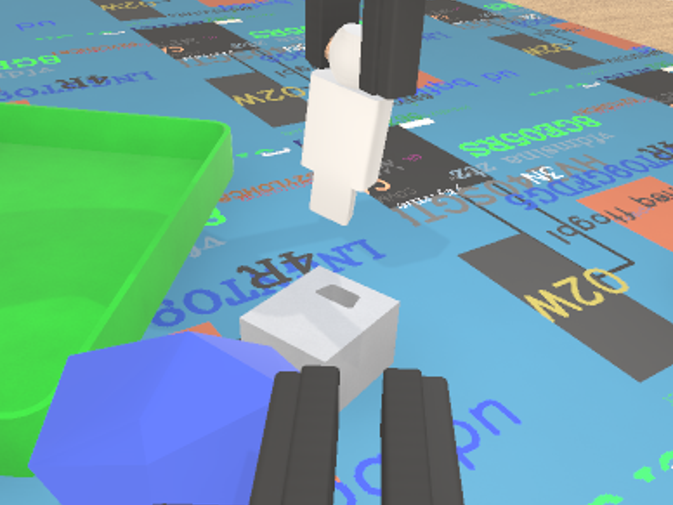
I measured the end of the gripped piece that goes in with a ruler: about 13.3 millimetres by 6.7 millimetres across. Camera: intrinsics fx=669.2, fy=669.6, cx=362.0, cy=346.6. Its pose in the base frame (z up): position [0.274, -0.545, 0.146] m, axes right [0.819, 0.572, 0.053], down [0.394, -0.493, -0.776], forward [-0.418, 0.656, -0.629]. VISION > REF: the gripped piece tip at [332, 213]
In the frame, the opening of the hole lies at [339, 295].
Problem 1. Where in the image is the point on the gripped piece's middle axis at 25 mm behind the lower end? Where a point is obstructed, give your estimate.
[344, 137]
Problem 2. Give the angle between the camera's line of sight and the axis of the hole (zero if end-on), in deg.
55
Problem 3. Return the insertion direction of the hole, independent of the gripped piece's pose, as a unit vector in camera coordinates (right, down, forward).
[-0.05, 0.78, 0.63]
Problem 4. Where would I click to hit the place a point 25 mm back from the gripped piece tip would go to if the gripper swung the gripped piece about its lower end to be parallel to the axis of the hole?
[334, 132]
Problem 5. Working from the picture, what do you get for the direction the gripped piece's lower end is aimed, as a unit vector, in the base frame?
[-0.14, 0.00, -0.99]
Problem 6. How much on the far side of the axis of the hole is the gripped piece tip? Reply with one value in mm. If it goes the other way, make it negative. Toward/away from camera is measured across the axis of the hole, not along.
7.2
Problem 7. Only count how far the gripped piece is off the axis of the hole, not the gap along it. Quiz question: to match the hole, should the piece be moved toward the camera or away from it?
Toward it
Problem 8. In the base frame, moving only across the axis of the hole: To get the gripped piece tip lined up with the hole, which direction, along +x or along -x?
+x
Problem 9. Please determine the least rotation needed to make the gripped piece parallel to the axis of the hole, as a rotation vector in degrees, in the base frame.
[0, -8, 0]
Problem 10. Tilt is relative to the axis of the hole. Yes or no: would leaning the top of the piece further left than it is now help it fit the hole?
yes
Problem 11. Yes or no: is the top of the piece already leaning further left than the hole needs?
no
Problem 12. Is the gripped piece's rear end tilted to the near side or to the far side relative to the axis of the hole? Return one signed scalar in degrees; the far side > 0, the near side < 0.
-5
